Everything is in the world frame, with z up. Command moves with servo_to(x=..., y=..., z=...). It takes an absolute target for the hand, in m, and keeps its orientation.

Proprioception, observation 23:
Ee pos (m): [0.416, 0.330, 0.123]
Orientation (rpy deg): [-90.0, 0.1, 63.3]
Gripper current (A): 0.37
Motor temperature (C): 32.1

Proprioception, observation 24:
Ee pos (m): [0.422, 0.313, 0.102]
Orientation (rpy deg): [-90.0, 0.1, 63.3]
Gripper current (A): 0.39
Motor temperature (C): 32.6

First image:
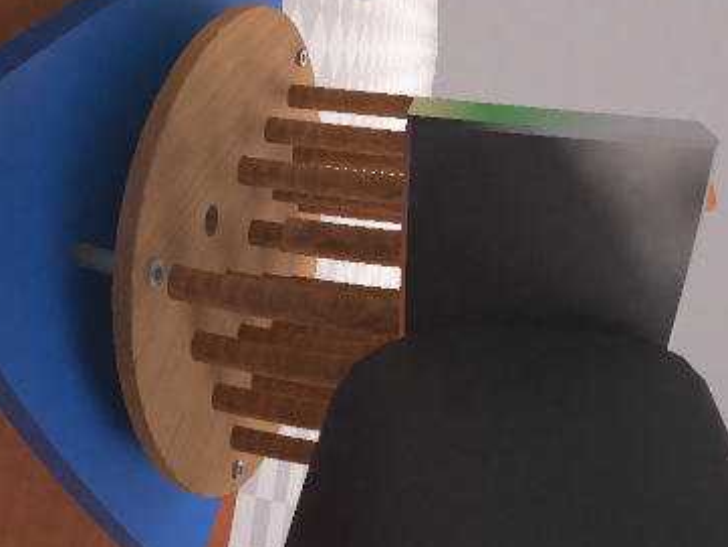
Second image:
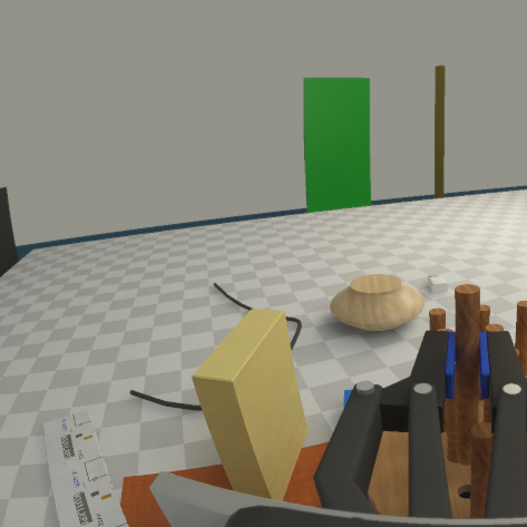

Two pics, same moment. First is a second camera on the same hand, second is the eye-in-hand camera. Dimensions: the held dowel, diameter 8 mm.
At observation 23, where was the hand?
[0.416, 0.330, 0.123]
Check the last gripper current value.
0.39 A
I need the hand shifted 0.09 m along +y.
servo_to(x=0.422, y=0.403, z=0.102)
